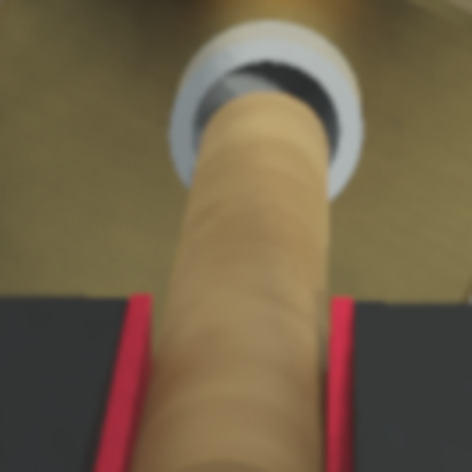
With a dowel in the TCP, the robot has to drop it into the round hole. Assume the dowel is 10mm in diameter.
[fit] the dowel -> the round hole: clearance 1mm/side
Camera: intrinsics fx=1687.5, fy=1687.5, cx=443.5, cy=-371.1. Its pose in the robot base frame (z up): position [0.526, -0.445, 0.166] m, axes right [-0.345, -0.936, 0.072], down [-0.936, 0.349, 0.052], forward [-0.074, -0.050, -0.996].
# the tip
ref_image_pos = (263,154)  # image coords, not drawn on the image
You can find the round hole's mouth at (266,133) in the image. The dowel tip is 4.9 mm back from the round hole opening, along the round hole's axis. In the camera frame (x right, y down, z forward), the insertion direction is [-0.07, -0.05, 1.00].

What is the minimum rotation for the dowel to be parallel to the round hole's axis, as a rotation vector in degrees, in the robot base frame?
[0, 0, 0]

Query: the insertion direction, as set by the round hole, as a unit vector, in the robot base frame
[0.00, 0.00, -1.00]
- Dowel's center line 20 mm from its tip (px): (251,265)
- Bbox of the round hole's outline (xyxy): [191, 60, 340, 205]
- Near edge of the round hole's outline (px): (273,60)
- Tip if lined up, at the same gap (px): (264,155)
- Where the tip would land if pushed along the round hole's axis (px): (265,132)
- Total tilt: 0°
